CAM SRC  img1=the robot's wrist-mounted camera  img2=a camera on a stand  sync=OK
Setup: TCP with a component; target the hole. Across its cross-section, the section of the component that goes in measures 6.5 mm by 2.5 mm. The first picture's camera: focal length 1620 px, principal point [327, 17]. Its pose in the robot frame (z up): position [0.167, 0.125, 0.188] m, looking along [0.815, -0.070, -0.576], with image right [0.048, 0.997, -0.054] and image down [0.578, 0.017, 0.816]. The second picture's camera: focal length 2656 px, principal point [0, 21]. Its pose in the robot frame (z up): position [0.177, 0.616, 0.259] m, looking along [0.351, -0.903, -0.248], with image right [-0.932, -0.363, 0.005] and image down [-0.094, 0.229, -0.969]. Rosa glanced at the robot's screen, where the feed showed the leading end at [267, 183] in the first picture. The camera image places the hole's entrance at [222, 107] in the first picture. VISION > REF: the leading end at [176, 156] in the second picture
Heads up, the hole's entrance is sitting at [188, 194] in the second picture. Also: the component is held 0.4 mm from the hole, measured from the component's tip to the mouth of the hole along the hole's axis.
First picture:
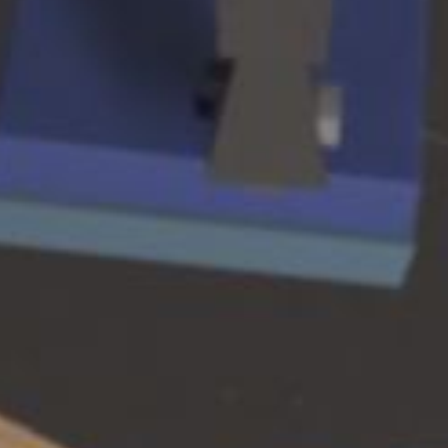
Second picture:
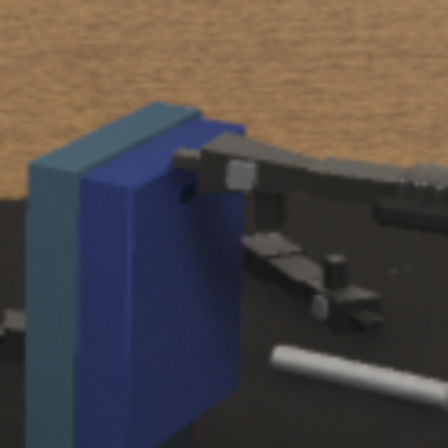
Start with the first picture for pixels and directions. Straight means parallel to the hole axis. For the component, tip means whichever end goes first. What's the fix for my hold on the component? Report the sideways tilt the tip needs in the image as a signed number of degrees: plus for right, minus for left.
-4.9°
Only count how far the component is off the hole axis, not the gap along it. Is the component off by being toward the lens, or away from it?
Toward the lens, 9.6 mm.
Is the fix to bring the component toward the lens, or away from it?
Away from the lens, 9.6 mm.
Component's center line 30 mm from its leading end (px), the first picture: [273, 46]
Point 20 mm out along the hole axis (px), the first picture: [237, 16]
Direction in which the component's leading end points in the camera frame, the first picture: [-0.05, 0.56, 0.82]
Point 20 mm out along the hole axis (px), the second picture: [272, 210]
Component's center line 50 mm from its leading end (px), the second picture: [404, 188]
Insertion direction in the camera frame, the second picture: [-0.85, -0.13, 0.51]
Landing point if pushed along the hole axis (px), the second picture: [174, 156]
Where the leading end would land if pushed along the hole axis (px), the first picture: [267, 184]
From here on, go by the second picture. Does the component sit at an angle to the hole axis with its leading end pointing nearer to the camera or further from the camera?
Nearer
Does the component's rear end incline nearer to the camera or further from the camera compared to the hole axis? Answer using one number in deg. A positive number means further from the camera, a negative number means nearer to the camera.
+4.5
